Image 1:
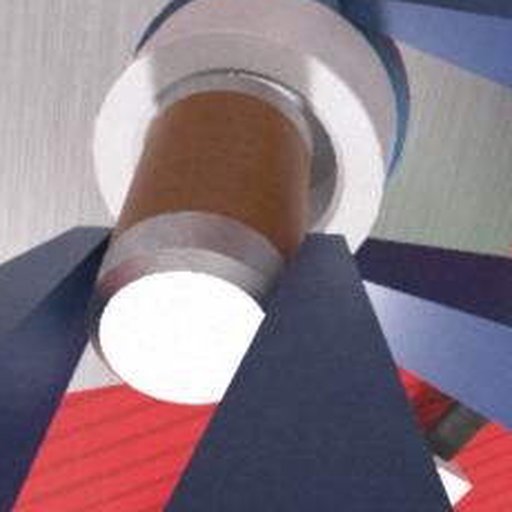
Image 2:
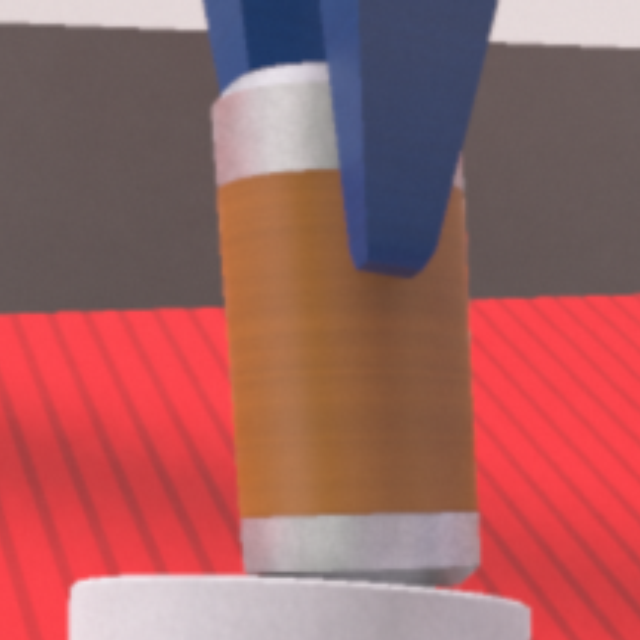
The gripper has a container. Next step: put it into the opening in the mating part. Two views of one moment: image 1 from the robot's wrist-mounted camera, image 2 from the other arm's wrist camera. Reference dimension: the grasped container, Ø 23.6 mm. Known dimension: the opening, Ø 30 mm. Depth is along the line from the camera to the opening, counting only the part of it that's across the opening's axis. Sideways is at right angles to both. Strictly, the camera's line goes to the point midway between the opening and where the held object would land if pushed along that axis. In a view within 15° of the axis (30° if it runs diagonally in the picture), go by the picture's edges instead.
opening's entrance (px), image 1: (238, 169)
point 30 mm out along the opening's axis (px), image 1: (189, 265)
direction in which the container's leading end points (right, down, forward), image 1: [-0.08, -0.55, 0.83]
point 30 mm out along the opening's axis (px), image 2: (314, 295)
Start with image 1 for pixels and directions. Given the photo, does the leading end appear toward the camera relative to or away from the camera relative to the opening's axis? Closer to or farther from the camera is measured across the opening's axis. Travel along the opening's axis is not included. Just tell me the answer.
toward
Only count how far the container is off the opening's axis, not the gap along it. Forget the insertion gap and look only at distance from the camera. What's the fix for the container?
Move it away from the camera.
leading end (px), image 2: (364, 587)
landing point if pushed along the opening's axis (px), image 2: (364, 602)
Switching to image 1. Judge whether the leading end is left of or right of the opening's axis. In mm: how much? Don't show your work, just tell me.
left, 2.7 mm
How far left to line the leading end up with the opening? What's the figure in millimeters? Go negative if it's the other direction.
-2.7
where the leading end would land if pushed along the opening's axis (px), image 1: (236, 134)
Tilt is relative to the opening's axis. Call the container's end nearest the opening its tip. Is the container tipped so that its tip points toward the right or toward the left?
Its tip points toward the left.
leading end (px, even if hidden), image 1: (233, 138)
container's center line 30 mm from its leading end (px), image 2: (347, 280)
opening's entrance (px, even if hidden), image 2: (307, 598)
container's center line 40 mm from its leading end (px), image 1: (195, 301)
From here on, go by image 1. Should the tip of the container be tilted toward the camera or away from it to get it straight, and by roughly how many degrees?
Away from the camera, 3.3°
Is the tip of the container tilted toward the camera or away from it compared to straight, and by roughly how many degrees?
Toward the camera, 3.3°
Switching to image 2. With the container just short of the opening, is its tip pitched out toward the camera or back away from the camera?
Back away from the camera
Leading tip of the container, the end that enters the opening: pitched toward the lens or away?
Away
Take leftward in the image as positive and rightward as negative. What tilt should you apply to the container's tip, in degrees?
4.8°
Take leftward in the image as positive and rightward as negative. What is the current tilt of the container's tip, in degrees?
-4.8°
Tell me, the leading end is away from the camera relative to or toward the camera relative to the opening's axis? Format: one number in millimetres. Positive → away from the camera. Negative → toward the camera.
1.6
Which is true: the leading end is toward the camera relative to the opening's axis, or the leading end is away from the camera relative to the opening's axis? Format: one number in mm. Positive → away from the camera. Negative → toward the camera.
1.6
